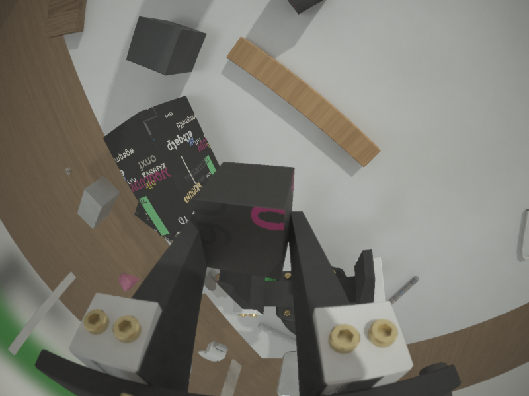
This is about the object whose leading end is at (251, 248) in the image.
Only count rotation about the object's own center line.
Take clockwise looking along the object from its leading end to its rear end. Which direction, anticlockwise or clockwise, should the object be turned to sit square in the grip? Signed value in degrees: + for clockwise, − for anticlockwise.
11
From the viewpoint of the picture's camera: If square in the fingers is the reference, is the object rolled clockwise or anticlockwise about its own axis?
Clockwise
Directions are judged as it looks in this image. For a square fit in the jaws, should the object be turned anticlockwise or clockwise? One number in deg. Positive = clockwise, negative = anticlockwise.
-11
